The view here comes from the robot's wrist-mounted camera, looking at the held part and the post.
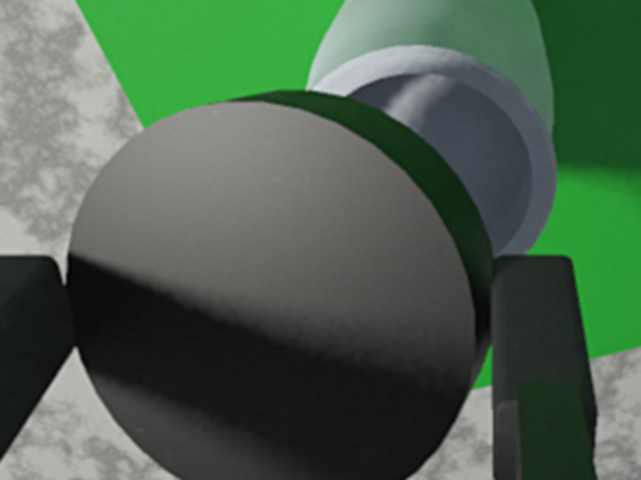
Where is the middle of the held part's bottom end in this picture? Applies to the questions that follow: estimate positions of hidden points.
[309, 283]
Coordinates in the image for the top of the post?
[419, 182]
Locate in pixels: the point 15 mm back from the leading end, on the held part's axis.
[267, 316]
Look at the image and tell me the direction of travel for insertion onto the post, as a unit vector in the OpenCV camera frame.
[0.00, -0.47, 0.88]
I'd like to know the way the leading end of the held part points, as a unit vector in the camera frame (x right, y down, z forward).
[0.19, -0.25, 0.95]
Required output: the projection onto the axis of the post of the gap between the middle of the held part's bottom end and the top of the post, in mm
37.0 mm
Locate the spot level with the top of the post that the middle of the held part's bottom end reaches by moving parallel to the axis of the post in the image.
[343, 182]
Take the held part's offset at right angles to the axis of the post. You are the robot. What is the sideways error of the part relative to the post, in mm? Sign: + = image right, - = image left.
-13.9 mm
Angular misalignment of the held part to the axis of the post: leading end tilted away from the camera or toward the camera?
away
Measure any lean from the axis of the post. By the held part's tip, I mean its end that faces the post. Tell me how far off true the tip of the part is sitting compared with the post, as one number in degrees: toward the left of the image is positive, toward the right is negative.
-14°
